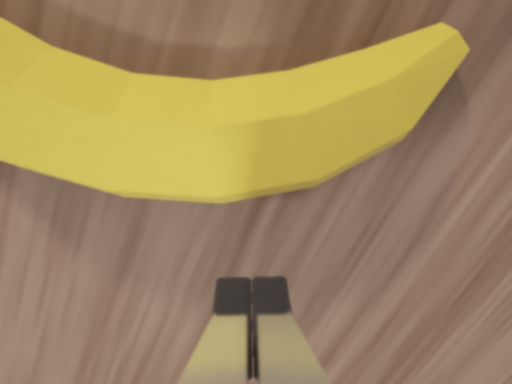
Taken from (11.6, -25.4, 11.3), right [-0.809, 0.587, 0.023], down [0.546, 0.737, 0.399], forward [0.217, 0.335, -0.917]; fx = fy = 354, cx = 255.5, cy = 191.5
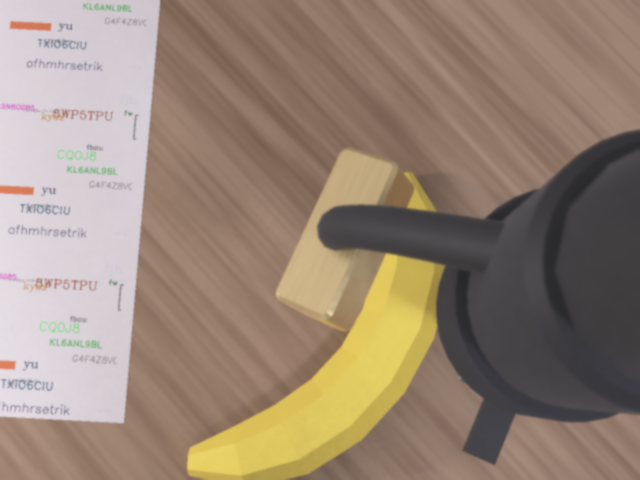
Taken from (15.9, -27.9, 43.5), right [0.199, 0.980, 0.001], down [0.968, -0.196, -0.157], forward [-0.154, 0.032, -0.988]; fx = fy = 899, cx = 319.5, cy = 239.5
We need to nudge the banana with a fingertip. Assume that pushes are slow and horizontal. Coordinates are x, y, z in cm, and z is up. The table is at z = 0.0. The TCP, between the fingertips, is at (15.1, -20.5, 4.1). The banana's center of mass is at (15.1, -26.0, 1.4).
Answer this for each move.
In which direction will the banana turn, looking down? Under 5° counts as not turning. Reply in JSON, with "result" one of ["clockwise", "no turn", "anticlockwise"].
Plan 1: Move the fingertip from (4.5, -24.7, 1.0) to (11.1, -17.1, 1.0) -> {"result": "clockwise"}
